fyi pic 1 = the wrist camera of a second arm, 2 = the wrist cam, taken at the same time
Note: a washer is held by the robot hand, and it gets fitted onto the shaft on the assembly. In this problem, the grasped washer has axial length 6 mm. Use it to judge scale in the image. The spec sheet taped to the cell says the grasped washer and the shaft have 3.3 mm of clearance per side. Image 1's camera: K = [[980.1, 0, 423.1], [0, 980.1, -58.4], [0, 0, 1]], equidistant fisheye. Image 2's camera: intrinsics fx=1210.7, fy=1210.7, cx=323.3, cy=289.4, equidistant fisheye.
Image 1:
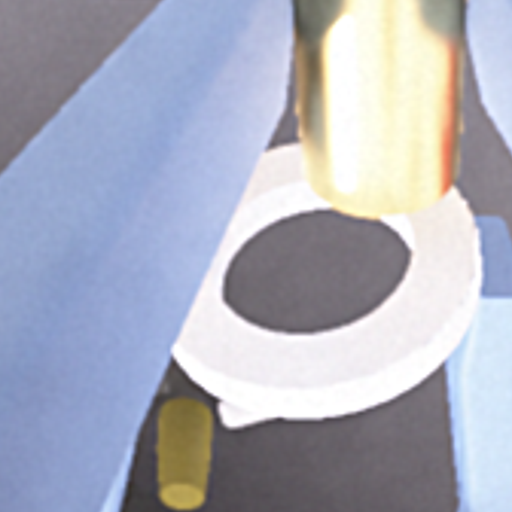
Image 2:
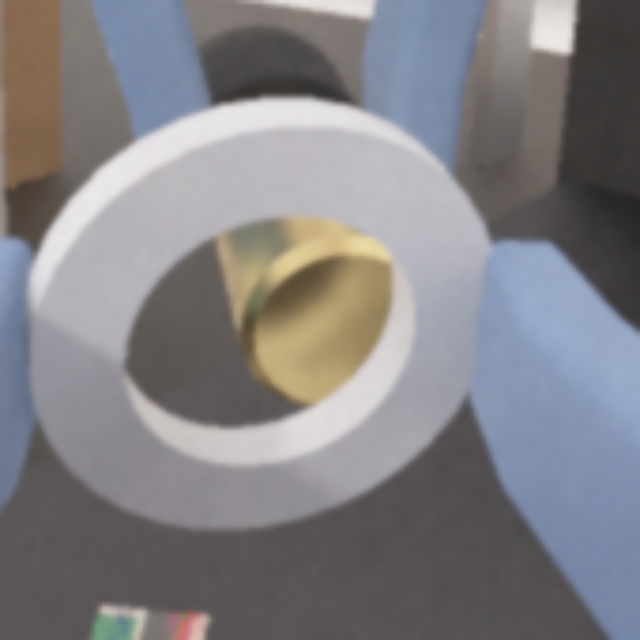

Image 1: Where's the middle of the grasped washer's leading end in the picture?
(310, 252)
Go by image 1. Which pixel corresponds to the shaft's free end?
(380, 172)
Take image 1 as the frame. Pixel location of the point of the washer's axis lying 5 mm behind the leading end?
(317, 274)
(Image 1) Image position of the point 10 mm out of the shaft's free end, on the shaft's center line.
(381, 224)
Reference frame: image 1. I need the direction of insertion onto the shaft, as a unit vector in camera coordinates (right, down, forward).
[0.02, -0.90, -0.44]
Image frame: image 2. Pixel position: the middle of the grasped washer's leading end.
(257, 314)
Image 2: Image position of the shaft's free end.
(341, 332)
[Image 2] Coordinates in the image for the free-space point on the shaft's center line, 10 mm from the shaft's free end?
(360, 380)
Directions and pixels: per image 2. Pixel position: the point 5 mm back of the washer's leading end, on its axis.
(270, 343)
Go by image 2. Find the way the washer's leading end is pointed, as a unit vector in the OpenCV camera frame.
[-0.30, -0.53, 0.80]
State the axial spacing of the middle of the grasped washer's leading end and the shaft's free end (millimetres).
8.0
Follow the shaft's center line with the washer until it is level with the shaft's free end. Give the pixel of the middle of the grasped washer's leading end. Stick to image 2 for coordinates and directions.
(247, 277)
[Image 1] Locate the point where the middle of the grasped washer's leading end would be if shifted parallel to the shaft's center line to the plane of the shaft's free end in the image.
(307, 210)
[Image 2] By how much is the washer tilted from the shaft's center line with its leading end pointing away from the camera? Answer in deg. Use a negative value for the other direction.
-6.6
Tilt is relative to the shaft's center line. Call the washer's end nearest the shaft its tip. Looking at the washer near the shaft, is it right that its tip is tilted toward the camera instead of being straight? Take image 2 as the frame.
Yes
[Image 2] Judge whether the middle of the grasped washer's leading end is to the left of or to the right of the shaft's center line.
Left
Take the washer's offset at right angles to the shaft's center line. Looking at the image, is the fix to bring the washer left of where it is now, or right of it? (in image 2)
The fix is to bring it right.
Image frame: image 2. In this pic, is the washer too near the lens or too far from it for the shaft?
Too near
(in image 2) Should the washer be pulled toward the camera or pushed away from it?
pushed
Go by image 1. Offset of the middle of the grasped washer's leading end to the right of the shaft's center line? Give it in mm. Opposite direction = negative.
-10.1
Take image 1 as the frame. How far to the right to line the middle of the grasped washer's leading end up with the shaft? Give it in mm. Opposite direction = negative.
10.1
